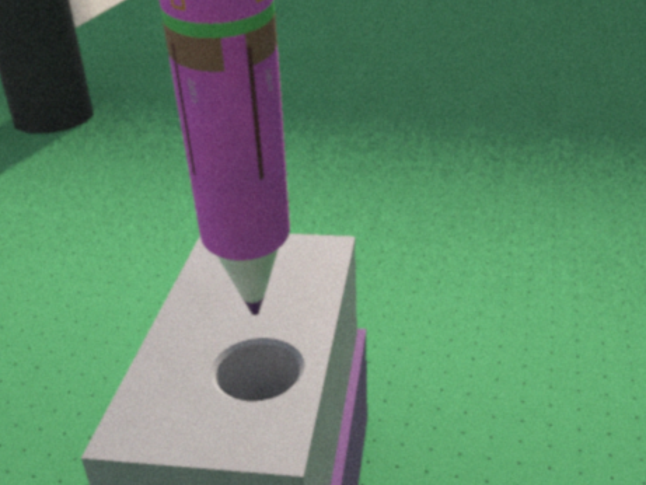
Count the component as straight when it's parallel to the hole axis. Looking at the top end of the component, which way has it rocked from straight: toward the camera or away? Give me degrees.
Toward the camera, 8°

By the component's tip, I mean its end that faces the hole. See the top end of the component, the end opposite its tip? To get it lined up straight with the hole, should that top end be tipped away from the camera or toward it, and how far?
Away from the camera, 8 degrees.

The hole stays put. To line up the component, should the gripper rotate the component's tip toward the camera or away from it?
Rotate the tip 8° toward the camera.

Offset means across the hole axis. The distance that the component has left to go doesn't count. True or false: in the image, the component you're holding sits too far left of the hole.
False

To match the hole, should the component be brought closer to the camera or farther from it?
Farther
